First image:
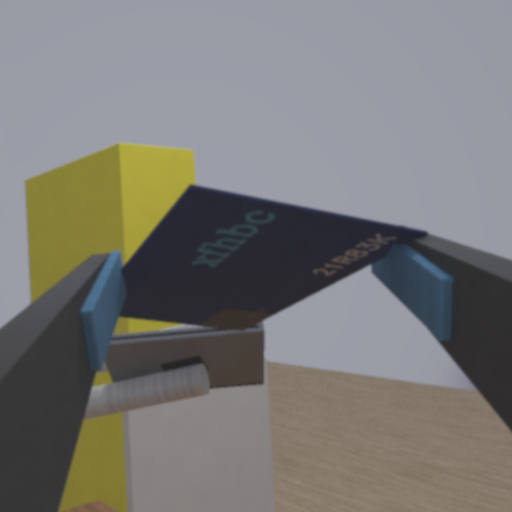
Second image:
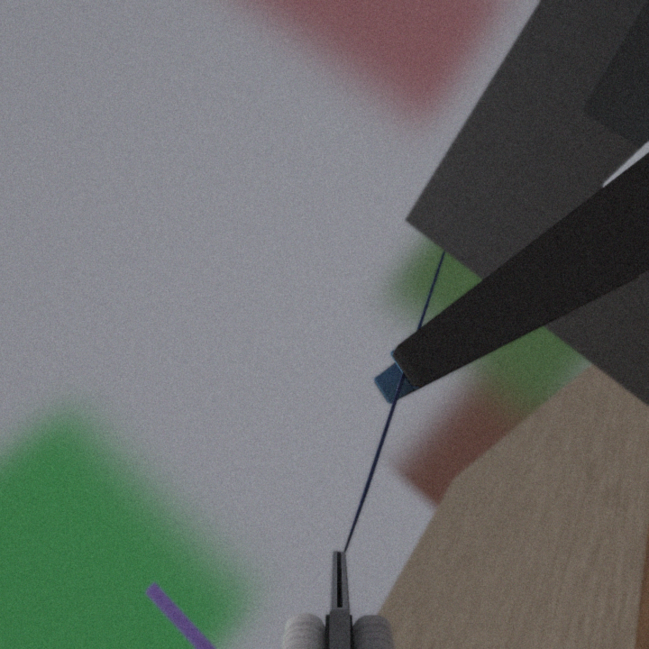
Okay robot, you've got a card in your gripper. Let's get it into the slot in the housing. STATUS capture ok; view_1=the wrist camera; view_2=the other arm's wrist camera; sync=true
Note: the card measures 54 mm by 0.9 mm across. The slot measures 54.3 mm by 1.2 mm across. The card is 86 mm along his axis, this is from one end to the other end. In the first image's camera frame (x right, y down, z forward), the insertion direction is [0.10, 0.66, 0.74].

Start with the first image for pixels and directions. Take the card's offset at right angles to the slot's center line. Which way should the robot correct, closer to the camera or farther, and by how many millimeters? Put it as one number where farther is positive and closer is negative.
+3 mm
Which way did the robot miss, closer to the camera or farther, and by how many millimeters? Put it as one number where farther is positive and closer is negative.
-3 mm
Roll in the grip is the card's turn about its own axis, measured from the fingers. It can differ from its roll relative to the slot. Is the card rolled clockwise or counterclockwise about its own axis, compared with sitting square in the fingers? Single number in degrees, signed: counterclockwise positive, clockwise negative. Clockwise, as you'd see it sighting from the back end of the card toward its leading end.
-5
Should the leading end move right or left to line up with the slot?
right
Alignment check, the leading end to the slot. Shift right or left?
right
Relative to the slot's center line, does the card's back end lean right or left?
right
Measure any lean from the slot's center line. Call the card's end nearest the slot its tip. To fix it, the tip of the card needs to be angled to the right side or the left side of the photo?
It needs to be angled to the right side.
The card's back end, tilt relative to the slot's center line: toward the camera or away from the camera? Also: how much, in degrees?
toward, 24°
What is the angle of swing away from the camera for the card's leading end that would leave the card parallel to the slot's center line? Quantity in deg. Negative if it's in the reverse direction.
-24
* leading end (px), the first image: (168,321)
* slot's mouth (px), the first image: (180,333)
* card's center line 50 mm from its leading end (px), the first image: (236,271)
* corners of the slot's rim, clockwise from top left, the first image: (106,338), (255,325), (256,328), (106,341)
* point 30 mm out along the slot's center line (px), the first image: (170,278)
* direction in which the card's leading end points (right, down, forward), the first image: [-0.36, 0.35, 0.87]
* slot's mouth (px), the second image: (339,574)
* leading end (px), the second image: (353,525)
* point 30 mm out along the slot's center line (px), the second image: (340,460)
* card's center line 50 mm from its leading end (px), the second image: (401,380)
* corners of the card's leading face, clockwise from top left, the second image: (363,491), (367,493), (346,551), (343,550)
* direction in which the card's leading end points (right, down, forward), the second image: [-0.35, 0.73, -0.59]
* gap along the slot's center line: 13 mm
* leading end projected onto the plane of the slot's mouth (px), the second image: (353,577)
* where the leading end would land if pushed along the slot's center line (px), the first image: (172,343)
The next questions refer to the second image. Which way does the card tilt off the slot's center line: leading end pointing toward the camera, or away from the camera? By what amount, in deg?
toward, 28°
